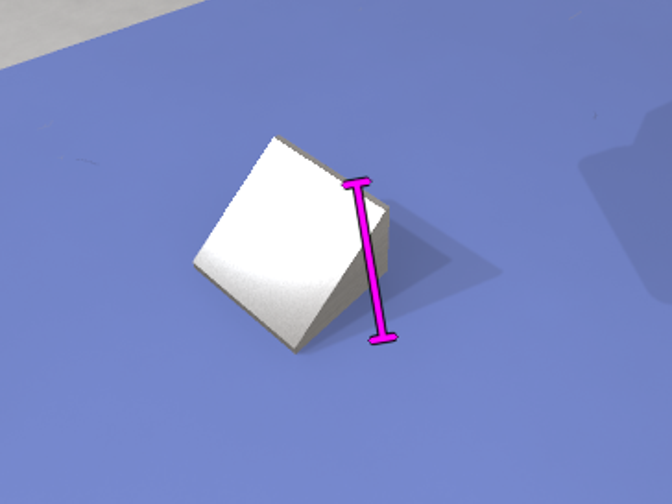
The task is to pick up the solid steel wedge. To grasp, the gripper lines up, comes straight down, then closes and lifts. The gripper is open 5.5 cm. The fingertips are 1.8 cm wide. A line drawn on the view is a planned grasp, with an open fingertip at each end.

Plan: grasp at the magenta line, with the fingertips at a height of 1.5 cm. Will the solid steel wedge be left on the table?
Yes
